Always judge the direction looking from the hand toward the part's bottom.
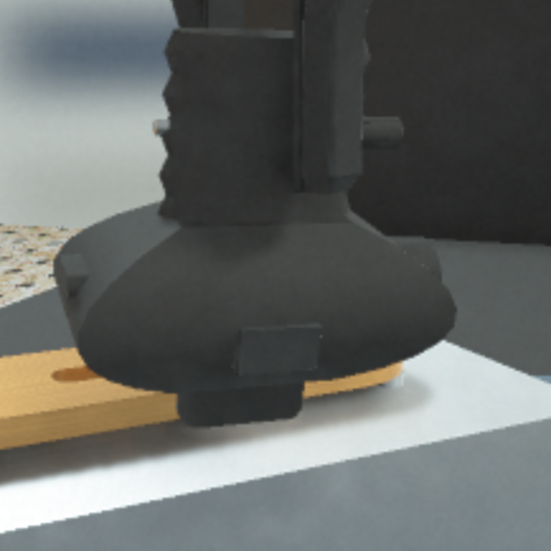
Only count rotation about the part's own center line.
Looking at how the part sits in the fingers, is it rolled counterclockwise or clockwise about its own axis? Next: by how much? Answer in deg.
30° clockwise
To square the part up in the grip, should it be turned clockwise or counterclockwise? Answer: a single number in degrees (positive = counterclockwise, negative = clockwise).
30
